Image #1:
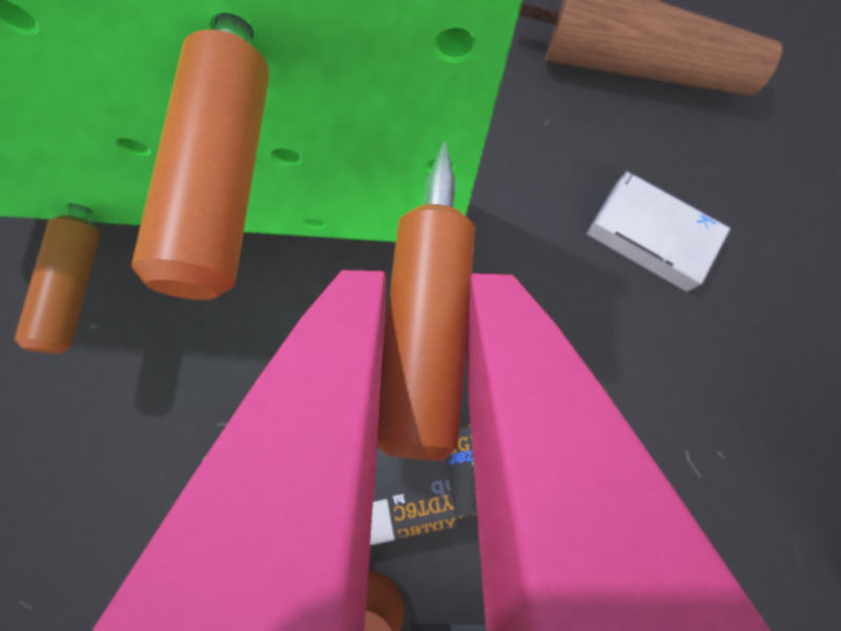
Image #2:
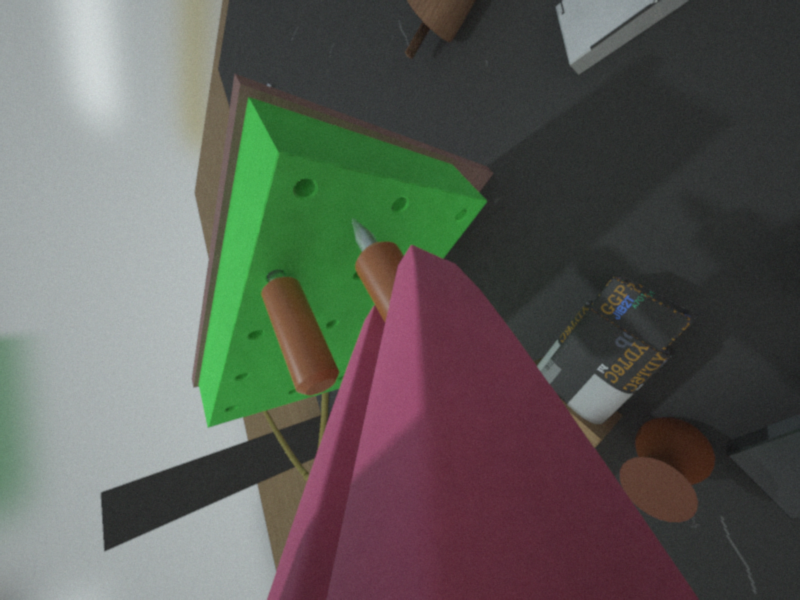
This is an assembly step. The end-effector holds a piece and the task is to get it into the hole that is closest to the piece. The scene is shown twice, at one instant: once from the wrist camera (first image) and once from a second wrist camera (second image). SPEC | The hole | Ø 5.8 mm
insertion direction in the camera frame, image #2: [-0.47, -0.76, 0.44]

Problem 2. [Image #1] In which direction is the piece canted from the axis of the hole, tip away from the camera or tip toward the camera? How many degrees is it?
toward, 1.5°

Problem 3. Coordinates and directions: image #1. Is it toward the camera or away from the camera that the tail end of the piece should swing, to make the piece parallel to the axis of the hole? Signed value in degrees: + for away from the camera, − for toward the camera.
-1.5
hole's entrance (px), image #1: (455, 46)

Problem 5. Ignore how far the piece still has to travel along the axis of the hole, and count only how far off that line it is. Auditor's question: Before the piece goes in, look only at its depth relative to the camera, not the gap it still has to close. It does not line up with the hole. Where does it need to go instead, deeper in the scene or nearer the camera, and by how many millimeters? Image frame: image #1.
Nearer the camera, 10.5 mm

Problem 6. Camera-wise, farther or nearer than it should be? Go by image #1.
Farther
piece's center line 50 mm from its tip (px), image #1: (415, 442)
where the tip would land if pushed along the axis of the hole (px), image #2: (338, 195)
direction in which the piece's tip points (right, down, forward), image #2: [-0.47, -0.79, 0.40]
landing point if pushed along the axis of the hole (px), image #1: (447, 92)
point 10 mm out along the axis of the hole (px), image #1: (452, 100)
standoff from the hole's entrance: 10.5 mm
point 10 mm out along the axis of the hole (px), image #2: (318, 212)

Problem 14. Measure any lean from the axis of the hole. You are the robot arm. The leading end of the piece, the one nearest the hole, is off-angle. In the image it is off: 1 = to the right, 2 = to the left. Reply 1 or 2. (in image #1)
1

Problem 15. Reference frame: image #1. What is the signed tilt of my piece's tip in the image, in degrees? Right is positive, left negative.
2.4°
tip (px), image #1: (444, 143)
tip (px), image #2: (353, 218)
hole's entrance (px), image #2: (305, 189)
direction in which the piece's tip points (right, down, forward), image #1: [0.10, -0.97, 0.24]

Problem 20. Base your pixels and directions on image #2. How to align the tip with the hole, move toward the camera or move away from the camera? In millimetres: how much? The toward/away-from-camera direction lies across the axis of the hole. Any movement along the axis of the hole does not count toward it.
toward, 7.7 mm

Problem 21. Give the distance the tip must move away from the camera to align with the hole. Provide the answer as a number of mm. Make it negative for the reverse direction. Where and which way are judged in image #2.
-7.7
